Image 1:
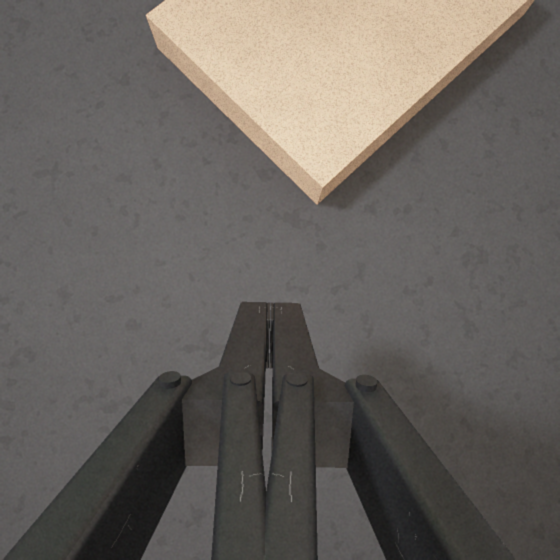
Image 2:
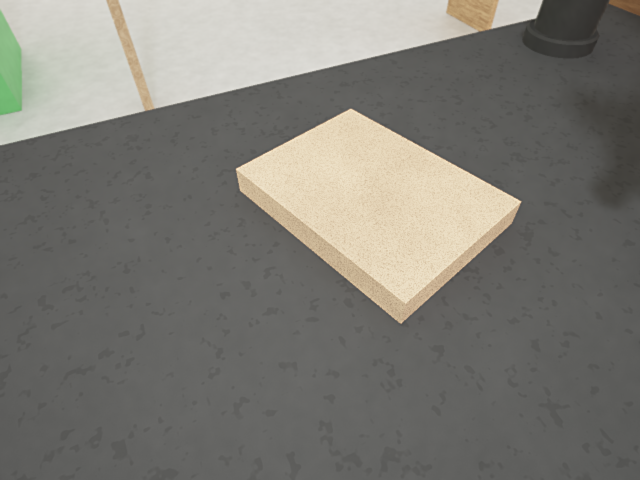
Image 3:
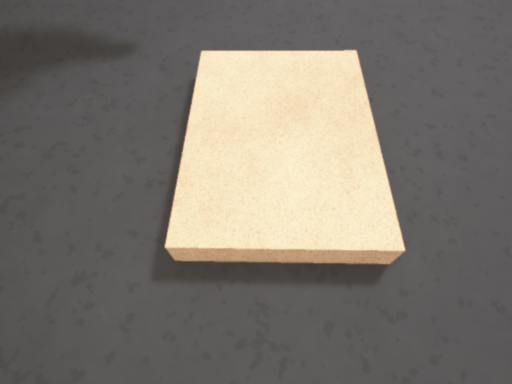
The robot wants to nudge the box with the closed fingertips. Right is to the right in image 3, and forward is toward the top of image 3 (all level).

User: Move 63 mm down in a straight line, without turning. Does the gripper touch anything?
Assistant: No.
